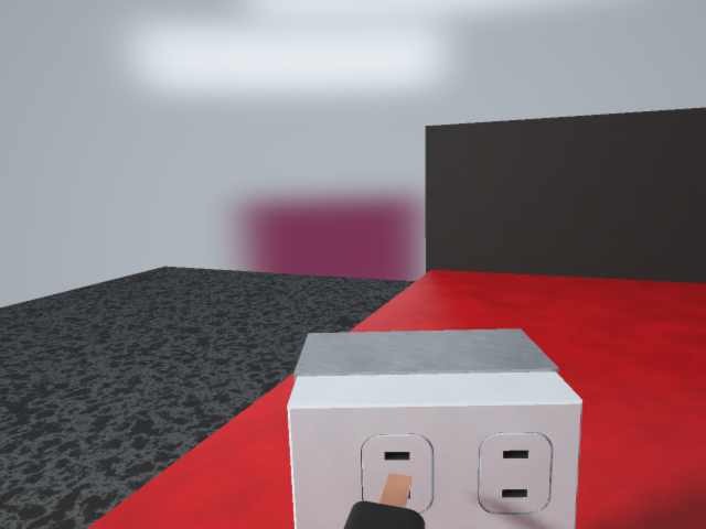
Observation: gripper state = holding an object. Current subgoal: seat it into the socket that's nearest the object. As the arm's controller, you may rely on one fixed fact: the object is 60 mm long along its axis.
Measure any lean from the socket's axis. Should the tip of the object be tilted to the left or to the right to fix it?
The tip should be tilted to the left.

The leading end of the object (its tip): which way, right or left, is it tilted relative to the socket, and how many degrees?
Right, 13°

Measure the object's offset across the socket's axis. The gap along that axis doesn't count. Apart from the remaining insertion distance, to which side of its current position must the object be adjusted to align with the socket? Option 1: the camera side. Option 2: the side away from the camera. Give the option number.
2

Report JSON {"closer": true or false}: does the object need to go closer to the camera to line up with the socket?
{"closer": false}

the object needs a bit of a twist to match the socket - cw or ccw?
ccw

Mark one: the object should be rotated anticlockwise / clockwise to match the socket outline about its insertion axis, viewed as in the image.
anticlockwise
